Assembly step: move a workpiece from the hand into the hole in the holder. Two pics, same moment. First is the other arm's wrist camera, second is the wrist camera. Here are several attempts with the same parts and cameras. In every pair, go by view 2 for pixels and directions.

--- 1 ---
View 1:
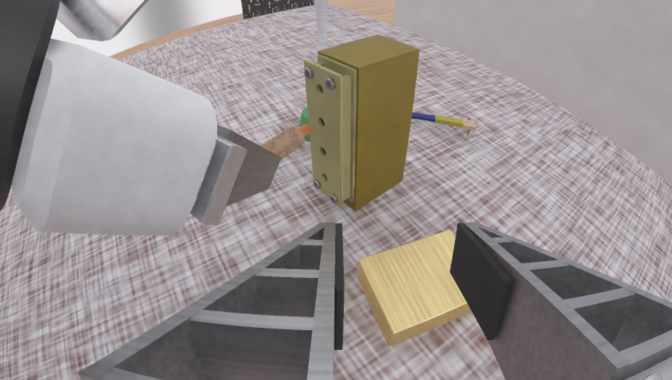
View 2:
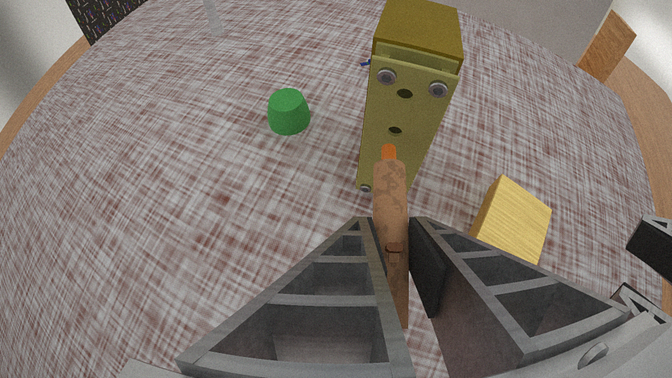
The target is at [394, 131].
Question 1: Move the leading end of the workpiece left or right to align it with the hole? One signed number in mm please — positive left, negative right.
-1
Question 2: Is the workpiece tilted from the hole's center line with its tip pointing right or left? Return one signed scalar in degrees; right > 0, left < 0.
-11
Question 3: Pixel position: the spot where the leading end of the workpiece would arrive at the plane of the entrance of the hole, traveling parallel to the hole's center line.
[391, 132]
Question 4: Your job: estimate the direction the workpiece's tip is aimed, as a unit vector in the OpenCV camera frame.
[0.07, -0.88, 0.47]

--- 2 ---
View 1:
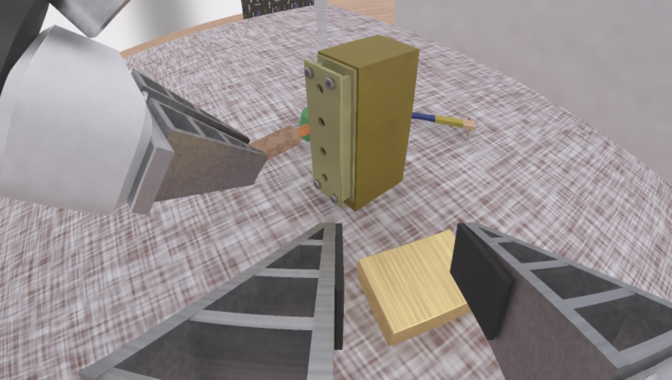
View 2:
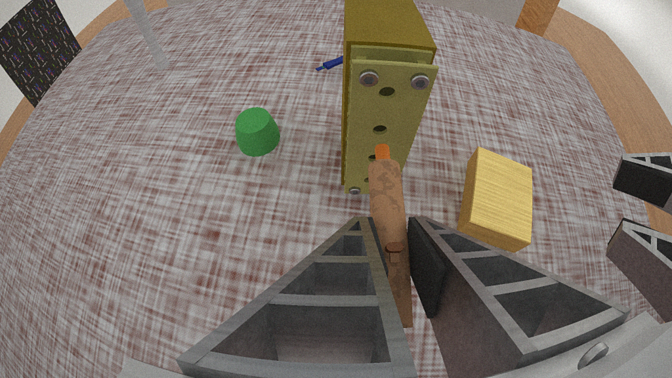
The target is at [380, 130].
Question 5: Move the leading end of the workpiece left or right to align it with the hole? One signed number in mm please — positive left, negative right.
0
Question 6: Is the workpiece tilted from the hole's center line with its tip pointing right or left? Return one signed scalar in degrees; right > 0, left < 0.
0
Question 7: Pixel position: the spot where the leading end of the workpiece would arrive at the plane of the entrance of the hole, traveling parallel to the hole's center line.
[380, 130]
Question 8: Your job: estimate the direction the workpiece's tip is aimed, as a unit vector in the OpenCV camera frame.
[0.01, -0.88, 0.47]

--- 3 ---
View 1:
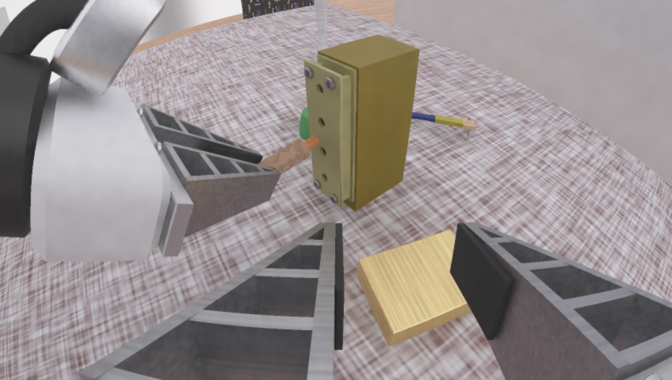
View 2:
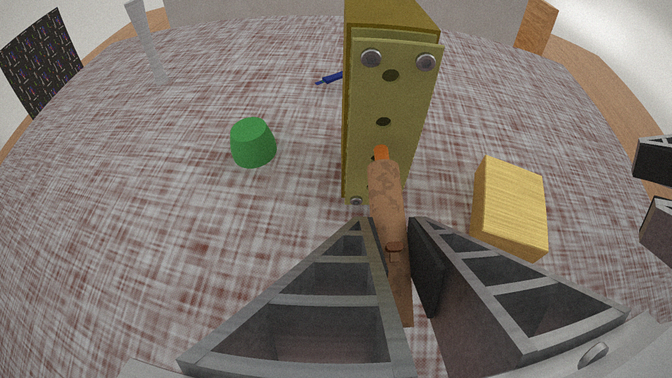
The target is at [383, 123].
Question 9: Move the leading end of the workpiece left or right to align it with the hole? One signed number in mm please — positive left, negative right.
-2
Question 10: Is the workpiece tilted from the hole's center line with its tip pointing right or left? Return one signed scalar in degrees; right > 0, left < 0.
1
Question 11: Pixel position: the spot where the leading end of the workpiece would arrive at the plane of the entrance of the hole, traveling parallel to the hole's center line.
[379, 141]
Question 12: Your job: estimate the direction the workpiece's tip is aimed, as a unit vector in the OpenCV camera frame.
[0.00, -0.87, 0.49]

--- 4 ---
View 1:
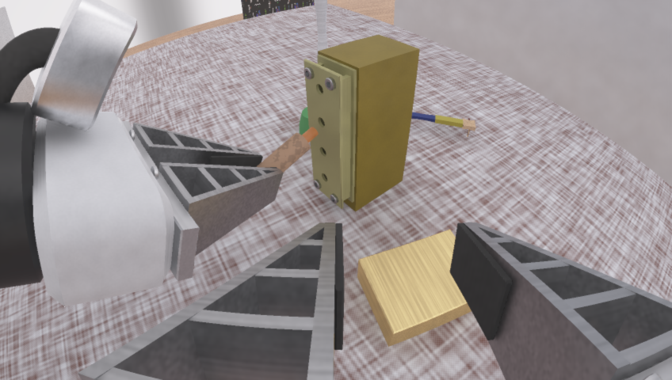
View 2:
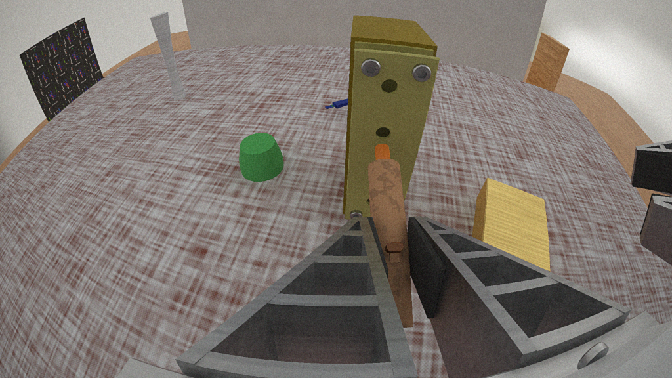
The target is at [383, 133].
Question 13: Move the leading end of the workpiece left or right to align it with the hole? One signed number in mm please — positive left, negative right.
-1
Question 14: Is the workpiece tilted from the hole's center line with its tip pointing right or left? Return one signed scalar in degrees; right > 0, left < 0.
-1
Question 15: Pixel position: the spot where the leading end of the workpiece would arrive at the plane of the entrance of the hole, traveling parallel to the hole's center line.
[381, 140]
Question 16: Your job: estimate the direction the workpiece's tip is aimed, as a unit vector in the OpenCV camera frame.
[0.01, -0.88, 0.47]
